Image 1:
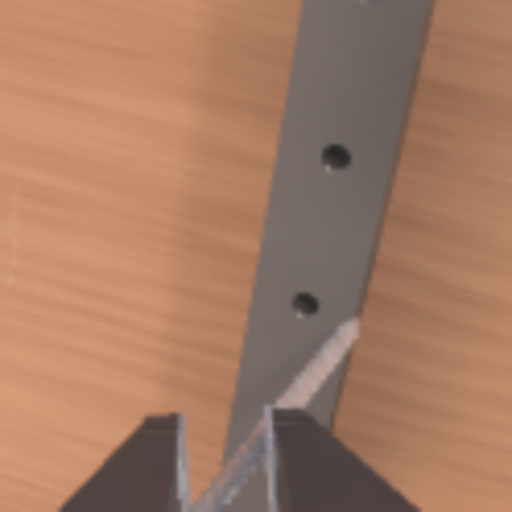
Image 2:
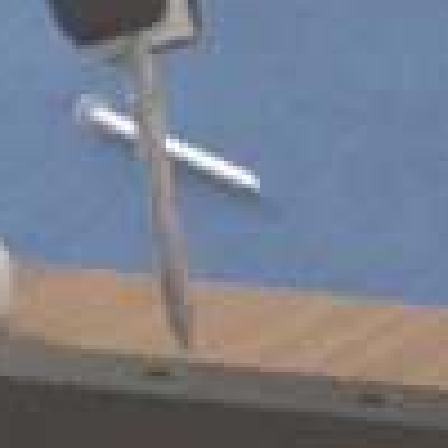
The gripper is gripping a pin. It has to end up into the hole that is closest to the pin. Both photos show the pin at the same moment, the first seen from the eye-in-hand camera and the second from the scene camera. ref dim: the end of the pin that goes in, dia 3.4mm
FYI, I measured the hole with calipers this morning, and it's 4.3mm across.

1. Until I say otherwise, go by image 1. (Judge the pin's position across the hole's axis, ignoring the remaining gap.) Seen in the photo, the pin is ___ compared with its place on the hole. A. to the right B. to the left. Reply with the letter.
A

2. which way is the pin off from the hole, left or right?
right

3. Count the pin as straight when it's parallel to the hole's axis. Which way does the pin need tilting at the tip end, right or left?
Left

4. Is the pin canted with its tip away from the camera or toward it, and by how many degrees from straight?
Tip away from the camera, 5°

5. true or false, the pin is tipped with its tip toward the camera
false
